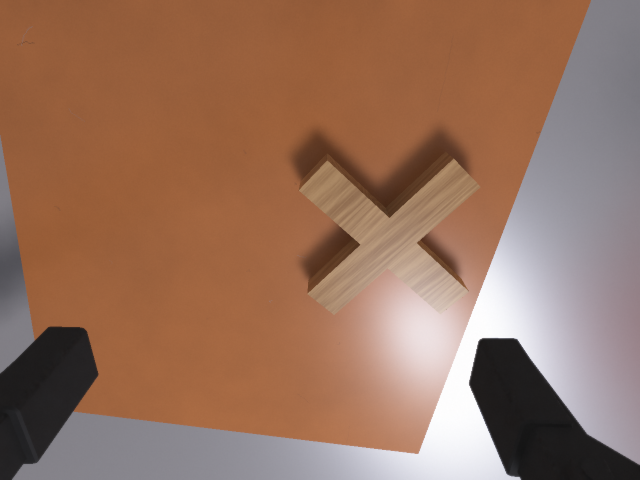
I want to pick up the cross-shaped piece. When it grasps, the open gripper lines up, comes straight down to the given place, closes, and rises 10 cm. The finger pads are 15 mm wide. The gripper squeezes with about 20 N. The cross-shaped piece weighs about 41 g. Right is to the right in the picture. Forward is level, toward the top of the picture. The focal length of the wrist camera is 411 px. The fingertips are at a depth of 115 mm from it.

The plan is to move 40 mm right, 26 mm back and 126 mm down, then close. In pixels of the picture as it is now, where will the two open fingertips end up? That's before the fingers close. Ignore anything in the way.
(283, 244) and (465, 248)

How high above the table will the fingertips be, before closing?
5 mm

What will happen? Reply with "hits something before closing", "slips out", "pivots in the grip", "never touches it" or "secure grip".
secure grip

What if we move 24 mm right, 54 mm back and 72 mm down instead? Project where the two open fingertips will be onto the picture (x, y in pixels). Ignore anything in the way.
(242, 342) and (456, 347)

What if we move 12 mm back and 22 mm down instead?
(135, 337) and (445, 345)

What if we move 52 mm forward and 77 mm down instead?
(162, 117) and (430, 123)

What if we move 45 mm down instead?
(155, 272) and (433, 279)

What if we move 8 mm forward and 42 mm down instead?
(148, 258) and (438, 265)
